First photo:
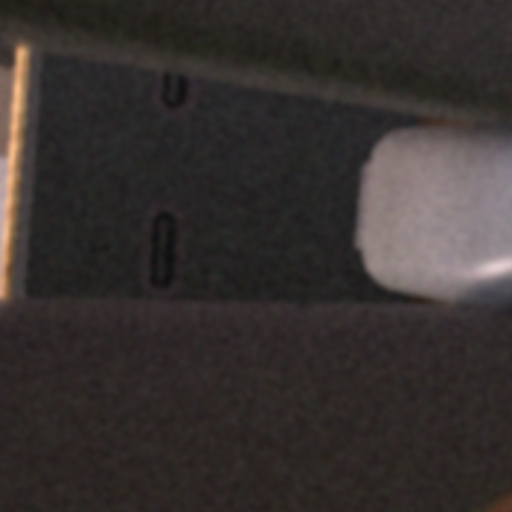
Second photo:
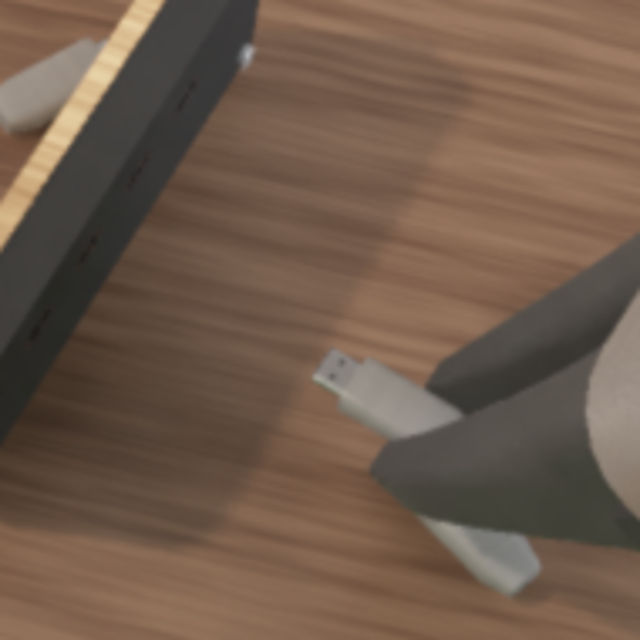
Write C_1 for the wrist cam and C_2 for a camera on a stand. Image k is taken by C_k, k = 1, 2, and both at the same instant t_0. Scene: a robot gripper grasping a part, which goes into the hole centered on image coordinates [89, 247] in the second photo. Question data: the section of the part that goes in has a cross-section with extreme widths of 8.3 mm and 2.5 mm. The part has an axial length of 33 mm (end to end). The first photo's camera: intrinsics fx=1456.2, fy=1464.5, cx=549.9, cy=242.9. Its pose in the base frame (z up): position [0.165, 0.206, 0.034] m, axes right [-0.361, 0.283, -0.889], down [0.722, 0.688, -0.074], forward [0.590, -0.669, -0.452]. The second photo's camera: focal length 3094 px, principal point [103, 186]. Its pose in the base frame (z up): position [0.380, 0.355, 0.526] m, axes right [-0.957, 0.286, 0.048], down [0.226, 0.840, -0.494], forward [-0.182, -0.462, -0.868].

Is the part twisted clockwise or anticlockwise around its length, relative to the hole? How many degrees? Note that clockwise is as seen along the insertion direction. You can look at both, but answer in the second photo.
0°
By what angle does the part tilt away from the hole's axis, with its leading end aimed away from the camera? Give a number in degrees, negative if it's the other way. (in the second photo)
1
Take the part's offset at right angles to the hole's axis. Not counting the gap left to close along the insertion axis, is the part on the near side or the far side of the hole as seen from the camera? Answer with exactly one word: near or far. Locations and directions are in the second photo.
far
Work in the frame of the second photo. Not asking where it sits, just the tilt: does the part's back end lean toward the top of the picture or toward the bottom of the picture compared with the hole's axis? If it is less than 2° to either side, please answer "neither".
down
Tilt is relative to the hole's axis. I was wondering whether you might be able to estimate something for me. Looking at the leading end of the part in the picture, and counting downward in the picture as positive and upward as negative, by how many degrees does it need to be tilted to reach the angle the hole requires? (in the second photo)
+4°
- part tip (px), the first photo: [372, 206]
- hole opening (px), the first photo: [163, 250]
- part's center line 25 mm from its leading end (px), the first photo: [504, 218]
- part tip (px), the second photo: [321, 363]
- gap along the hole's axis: 49.6 mm
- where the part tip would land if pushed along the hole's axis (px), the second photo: [96, 248]
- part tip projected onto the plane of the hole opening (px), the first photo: [220, 222]
